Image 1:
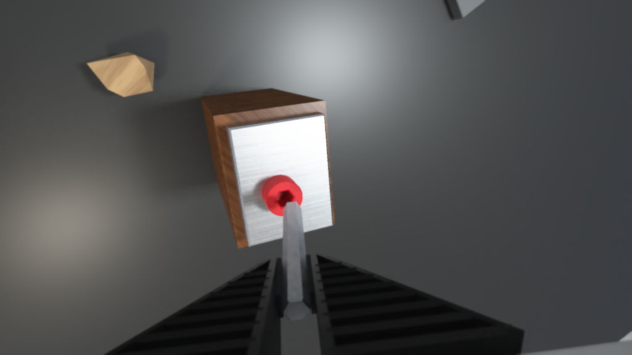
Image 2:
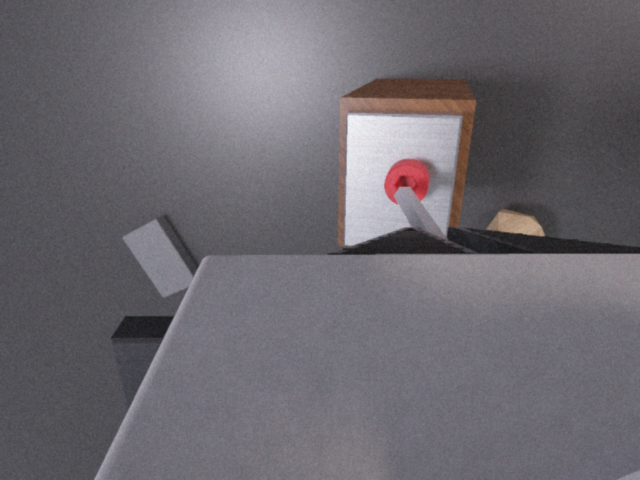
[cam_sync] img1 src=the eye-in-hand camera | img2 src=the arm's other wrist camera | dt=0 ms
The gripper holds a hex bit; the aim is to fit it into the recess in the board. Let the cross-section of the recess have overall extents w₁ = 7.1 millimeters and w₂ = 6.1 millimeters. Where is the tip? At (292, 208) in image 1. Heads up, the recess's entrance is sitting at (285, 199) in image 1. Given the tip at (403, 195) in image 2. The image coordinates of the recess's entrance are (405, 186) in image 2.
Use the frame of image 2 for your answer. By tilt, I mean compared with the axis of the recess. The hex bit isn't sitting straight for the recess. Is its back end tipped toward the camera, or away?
Toward
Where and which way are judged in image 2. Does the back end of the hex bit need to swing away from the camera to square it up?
Yes
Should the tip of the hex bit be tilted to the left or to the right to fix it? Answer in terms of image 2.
The tip should be tilted to the right.
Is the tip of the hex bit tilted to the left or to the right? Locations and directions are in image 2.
The tip is tilted to the left.
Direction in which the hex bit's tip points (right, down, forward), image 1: [-0.08, -0.33, 0.94]
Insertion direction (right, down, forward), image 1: [-0.34, -0.29, 0.89]
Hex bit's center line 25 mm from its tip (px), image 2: (423, 225)
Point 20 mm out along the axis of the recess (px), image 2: (400, 206)
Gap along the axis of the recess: 10 mm
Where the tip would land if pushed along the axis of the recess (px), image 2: (406, 186)
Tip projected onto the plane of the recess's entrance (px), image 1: (284, 199)
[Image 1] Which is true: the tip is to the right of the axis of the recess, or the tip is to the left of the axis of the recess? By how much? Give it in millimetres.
0 mm
